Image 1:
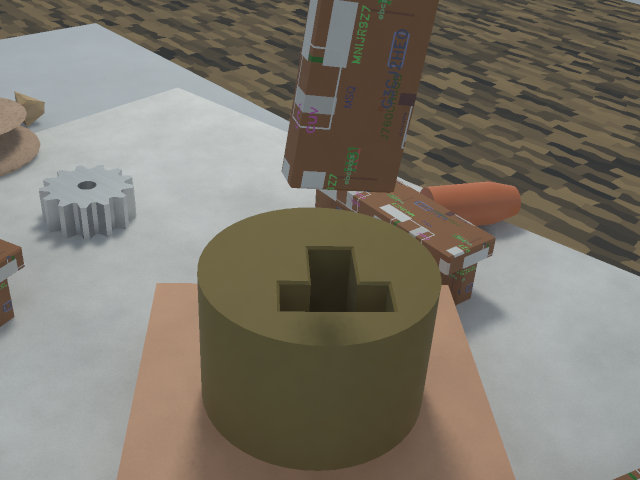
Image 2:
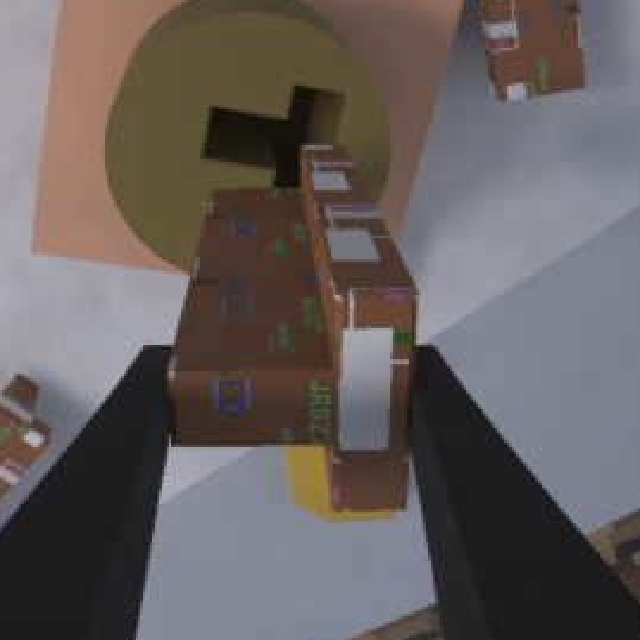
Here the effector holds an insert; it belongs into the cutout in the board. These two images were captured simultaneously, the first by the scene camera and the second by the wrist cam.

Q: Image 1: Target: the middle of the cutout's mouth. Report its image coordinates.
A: x=333, y=276
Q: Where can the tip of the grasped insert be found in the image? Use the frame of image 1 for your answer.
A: x=327, y=169
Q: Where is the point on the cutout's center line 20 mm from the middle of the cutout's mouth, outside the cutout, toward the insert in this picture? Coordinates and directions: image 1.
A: x=337, y=230
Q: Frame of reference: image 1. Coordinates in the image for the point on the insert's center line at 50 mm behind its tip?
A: x=356, y=18
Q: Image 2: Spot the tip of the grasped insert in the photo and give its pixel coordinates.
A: x=278, y=209
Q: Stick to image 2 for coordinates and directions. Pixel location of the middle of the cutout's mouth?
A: x=270, y=144
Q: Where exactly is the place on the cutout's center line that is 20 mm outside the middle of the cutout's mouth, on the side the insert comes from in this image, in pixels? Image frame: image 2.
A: x=275, y=164
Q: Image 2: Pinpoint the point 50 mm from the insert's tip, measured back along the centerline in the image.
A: x=281, y=261
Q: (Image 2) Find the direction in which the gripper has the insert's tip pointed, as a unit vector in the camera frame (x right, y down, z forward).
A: [-0.03, -0.36, 0.93]
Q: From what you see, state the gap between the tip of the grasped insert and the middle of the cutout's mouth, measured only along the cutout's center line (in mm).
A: 43.4 mm
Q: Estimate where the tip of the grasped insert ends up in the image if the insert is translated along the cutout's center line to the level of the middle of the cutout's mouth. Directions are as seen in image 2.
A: x=267, y=158
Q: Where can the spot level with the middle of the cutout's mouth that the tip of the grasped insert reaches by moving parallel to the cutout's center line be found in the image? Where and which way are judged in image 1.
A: x=320, y=276
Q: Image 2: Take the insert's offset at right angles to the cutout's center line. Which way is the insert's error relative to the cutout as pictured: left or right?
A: Left
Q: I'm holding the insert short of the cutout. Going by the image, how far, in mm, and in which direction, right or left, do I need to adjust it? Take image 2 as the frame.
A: 1.9 mm, right
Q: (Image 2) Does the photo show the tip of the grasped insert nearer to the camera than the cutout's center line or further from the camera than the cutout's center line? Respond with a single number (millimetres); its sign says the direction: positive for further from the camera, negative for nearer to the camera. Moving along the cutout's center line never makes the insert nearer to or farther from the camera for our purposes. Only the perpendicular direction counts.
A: 4.5
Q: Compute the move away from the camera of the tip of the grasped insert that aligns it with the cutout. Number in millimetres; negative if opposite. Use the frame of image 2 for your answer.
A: -4.5
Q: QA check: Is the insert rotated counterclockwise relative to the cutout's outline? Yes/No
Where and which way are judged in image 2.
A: Yes
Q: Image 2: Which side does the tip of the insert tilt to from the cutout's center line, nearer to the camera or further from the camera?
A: Further
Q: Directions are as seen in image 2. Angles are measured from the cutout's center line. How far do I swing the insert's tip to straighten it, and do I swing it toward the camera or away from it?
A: 9°, toward the camera
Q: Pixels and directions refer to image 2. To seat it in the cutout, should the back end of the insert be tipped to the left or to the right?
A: right
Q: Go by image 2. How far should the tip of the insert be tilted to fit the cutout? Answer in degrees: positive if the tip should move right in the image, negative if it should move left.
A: -2°
